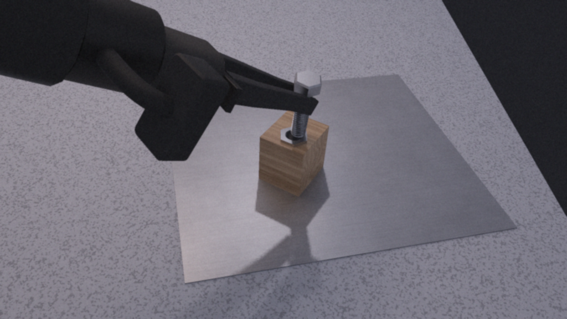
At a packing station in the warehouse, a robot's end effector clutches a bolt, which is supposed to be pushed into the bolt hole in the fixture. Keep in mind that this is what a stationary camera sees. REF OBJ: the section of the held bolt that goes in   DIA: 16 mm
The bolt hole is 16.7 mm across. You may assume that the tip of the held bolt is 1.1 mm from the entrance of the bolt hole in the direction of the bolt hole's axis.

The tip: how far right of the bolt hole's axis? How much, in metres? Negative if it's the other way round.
0.0041
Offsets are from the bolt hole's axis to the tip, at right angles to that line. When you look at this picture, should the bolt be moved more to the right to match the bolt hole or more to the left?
left
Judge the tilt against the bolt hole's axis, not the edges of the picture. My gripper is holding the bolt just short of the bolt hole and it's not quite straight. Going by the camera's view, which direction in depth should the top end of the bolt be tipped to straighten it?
Away from the camera
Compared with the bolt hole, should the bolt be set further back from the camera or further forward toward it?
Further forward
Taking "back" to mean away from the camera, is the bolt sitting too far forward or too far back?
too far back
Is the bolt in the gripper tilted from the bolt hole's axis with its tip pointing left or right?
Left
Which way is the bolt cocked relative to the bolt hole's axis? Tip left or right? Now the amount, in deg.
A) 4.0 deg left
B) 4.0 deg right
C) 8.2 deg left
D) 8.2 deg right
A
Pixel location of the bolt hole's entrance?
(293, 135)
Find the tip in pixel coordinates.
(297, 132)
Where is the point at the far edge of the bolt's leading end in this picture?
(298, 127)
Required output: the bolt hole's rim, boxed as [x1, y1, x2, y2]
[286, 130, 301, 140]
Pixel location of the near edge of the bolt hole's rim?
(293, 140)
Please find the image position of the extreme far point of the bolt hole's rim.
(294, 130)
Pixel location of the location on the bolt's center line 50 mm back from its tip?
(305, 96)
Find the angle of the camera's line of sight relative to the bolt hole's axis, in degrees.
51.9 deg
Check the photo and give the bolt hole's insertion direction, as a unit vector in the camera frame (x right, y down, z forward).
[-0.06, 0.75, 0.66]
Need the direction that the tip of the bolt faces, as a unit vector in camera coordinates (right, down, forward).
[-0.12, 0.66, 0.74]
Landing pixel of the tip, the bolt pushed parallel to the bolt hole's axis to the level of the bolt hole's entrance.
(297, 133)
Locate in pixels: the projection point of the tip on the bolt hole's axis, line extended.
(293, 134)
